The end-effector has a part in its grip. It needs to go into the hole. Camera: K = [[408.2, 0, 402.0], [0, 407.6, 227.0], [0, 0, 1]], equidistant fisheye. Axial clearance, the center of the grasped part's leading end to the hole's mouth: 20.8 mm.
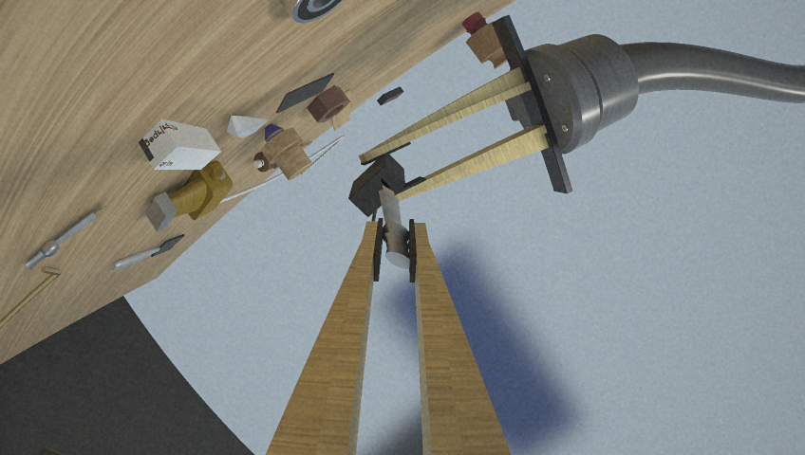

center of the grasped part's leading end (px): [387, 189]
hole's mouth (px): [385, 184]
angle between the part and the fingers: 7.0 degrees
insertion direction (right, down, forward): [-0.02, -0.42, 0.91]
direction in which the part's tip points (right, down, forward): [-0.10, -0.47, 0.88]
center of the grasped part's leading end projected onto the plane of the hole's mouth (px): [388, 176]

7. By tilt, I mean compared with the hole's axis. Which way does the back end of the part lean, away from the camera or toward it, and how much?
Away from the camera, 3.3 degrees.

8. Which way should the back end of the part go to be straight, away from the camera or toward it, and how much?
Toward the camera, 3.3 degrees.

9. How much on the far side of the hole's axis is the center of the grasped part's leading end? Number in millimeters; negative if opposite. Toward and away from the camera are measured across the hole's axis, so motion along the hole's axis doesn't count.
-4.4

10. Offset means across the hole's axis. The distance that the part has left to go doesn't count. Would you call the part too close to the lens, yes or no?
Yes

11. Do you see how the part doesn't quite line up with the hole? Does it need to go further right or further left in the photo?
It needs to go further left.

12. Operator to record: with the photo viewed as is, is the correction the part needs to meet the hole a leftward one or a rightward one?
Leftward

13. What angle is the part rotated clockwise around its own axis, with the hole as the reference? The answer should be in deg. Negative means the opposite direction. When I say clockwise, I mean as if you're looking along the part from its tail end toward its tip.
-13.2
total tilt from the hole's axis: 5.6 degrees
